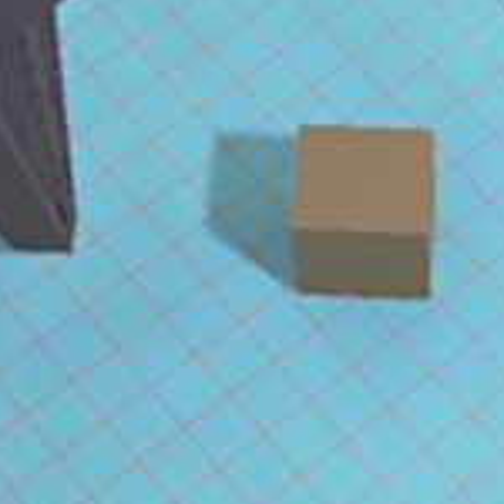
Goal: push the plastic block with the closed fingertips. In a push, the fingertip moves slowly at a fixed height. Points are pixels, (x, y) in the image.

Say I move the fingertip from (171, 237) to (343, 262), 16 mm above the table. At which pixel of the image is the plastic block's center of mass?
(365, 213)

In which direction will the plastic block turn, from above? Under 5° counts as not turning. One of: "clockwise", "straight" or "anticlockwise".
anticlockwise
